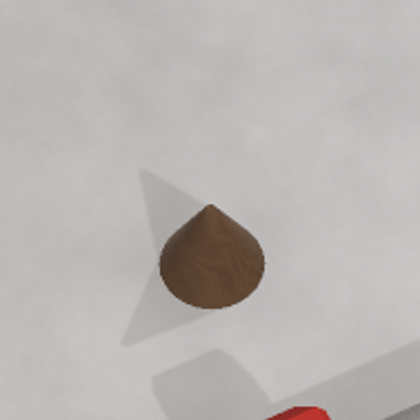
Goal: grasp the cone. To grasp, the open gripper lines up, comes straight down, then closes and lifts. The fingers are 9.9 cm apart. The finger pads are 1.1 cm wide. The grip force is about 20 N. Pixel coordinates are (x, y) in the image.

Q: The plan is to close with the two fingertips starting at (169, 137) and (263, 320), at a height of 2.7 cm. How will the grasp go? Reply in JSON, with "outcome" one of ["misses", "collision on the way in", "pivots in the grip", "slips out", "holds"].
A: {"outcome": "holds"}
